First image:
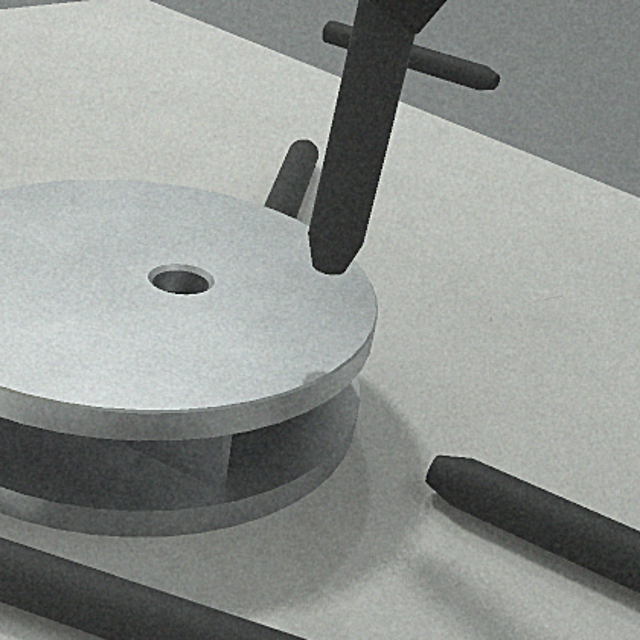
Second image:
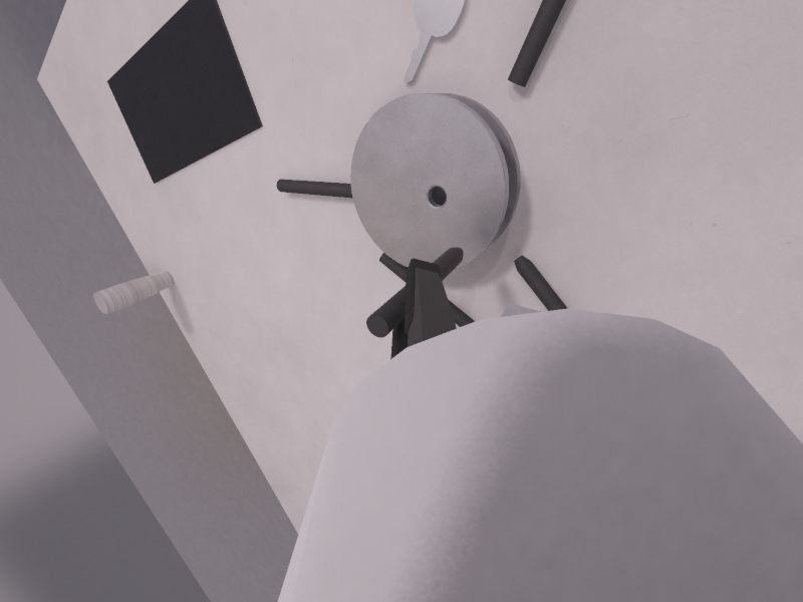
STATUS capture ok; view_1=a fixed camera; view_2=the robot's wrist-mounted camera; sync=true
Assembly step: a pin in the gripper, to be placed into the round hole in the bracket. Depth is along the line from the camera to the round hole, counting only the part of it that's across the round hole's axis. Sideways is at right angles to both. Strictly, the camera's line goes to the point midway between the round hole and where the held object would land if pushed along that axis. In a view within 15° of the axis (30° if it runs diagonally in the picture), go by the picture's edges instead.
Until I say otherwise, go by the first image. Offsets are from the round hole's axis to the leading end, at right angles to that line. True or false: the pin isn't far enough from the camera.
True
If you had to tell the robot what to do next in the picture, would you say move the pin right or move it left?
I'd say move it left.
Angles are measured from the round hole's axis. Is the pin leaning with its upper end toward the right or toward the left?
Its upper end is leaning toward the right.
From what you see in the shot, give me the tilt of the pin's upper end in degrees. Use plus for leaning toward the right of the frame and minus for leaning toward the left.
3°
